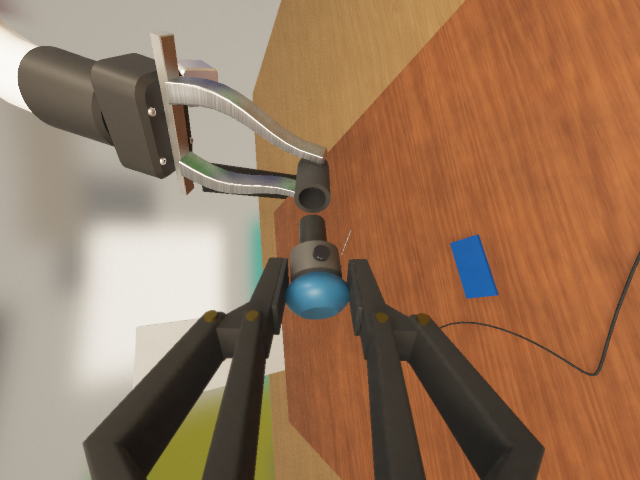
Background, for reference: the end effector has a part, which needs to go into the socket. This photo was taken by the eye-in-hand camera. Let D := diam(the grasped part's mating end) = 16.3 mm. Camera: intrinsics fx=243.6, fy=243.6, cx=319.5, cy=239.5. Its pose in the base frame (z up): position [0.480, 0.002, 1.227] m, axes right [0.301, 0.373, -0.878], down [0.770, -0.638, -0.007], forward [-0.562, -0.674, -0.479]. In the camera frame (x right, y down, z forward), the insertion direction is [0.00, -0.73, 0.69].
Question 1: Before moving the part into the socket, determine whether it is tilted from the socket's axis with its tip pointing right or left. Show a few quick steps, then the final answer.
Tip at (311, 222)
50 mm back along its center line: (318, 299)
If it were straight, that would be at (309, 292)
The difference has a component of 9.0 px right
At about 2.03 px/mm, that's 9.0 / 2.03 = 4.4 mm
Its rear end leans asin(4.4 / 50) = 5° that way, so its tip points left
=> Left
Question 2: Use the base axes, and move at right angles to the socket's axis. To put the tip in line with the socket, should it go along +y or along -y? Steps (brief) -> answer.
Move right ≈ -0.2 mm, along [0.31, 0.33, -0.89]
Move to the far side ≈ -4.3 mm, along [0.11, -0.94, -0.31]
y: -0.2 × 0.33 + -4.3 × -0.94 = 4.0 mm
=> +y
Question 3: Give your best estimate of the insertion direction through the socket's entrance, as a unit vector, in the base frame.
[-0.95, 0.00, -0.32]
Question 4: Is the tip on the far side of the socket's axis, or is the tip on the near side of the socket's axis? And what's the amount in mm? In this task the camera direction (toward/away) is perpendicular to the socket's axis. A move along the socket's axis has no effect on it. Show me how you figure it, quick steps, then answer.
Tip at (311, 222), socket at (312, 198)
Gap along the axis ≈ 18.4 mm
Pushed straight in, it lands at (312, 204)
Its miss has a component of 5.1 px to the far side
Scale that way ≈ 1.2 px/mm
Offset = 5.1 / 1.2 = 4.2 mm
=> 4.2 mm to the far side
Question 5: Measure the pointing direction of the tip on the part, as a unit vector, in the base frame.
[-0.97, 0.11, -0.19]
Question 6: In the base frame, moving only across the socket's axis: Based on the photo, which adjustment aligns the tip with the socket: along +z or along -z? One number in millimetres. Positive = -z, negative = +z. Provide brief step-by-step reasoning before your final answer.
Move right ≈ -0.2 mm, along [0.31, 0.33, -0.89]
Move to the far side ≈ -4.3 mm, along [0.11, -0.94, -0.31]
z: -0.2 × -0.89 + -4.3 × -0.31 = 1.5 mm
=> -1.5
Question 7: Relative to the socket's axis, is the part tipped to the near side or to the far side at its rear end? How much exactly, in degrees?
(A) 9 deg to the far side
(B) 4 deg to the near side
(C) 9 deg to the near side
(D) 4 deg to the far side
A
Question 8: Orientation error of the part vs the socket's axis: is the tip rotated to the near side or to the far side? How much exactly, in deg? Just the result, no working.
9 deg to the near side
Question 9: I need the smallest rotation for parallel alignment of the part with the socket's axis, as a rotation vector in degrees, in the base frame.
[-2, -8, 6]
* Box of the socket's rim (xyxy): [298, 187, 326, 209]
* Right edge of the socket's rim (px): (326, 199)
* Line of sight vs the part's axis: 51 deg
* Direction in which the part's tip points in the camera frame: [-0.08, -0.82, 0.56]
